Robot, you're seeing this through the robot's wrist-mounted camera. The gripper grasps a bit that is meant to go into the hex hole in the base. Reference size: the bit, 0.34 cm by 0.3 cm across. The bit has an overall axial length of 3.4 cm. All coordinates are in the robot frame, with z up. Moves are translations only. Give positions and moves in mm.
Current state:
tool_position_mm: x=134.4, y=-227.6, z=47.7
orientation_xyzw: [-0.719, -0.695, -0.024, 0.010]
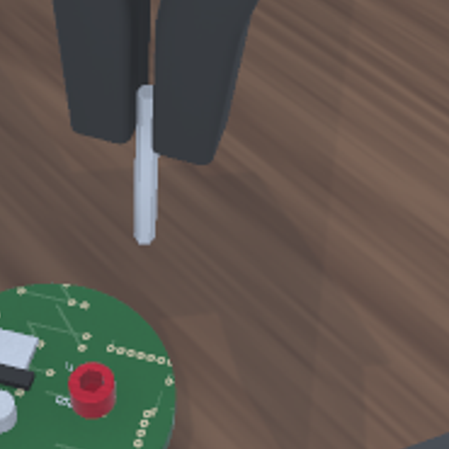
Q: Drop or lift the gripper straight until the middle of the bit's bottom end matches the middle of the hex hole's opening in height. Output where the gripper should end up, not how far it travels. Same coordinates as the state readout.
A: x=134.4, y=-227.6, z=35.0
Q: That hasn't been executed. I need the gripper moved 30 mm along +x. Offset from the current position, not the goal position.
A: x=30.0, y=0.0, z=0.0
